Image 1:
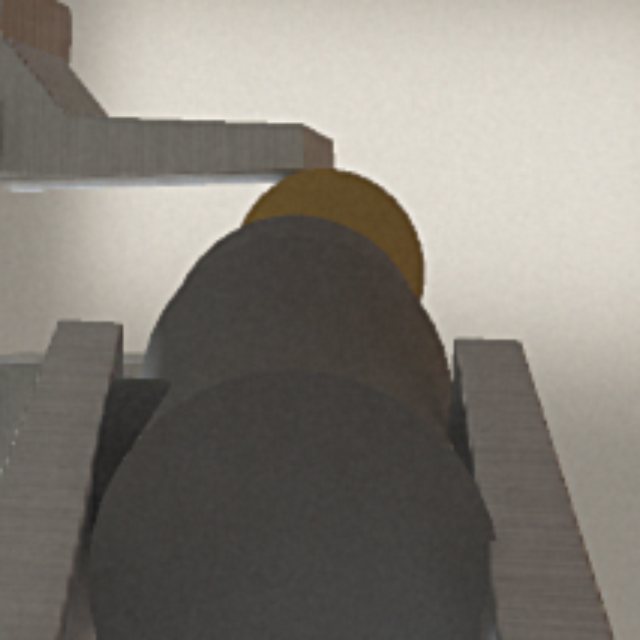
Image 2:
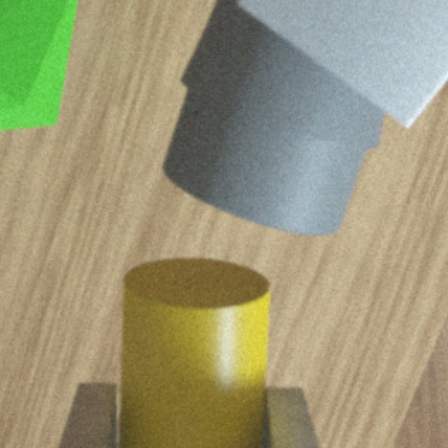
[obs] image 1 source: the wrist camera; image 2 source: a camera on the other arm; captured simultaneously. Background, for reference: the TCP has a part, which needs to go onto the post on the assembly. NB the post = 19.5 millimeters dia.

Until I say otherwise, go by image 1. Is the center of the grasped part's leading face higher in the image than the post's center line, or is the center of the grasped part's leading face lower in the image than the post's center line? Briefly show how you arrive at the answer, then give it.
Leading end at (295, 345), post at (328, 268)
Gap along the axis ≈ 12.6 mm
Pushed straight on, it lands at (294, 337)
Its miss has a component of 68.4 px toward the bottom of the picture
Scale that way ≈ 10.69 px/mm
Offset = 68.4 / 10.69 = 6.4 mm
=> Lower
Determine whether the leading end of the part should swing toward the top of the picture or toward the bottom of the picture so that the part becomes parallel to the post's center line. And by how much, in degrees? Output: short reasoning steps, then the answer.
Leading end at (295, 345)
30 mm back along its center line: (294, 495)
If it were straight, that would be at (299, 374)
The difference has a component of 123.4 px toward the bottom of the picture
At about 15.38 px/mm, that's 123.4 / 15.38 = 8.0 mm
Its tail end leans asin(8.0 / 30) = 15° that way, so its leading end points toward the top of the picture
=> Down, 15 degrees
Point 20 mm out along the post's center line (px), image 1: (334, 272)
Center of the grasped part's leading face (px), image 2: (249, 196)
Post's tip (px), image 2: (196, 281)
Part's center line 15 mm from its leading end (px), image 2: (286, 85)
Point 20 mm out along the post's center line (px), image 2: (202, 133)
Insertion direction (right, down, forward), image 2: [-0.03, 1.00, 0.08]
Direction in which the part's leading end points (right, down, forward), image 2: [-0.30, 0.95, 0.10]
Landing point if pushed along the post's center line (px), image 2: (245, 292)
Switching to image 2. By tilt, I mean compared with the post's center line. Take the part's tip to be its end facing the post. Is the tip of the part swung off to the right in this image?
No.
